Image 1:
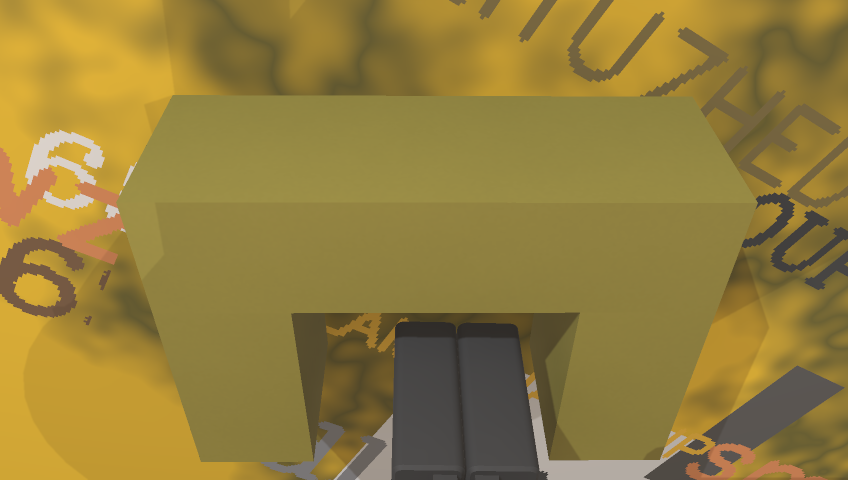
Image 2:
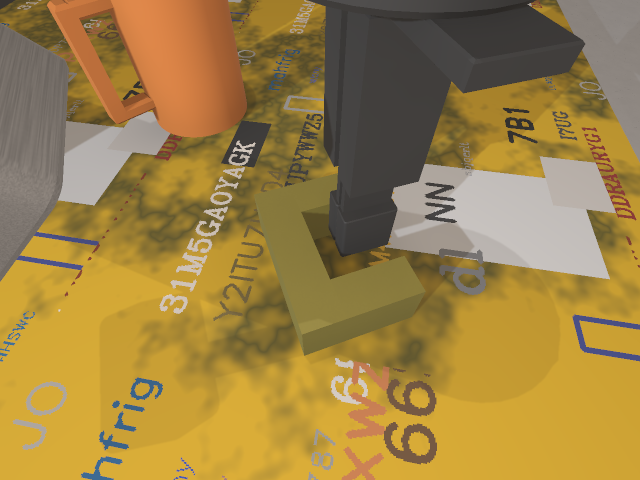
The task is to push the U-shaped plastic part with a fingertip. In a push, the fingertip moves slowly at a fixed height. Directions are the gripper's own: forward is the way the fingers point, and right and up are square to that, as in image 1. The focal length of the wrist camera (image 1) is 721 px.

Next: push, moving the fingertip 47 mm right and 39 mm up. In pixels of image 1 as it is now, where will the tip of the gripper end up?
(799, 198)

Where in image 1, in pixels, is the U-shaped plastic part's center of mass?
(433, 267)

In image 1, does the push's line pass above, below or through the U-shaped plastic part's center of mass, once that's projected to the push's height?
Below it

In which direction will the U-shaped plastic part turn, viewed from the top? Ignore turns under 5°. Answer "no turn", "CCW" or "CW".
CCW
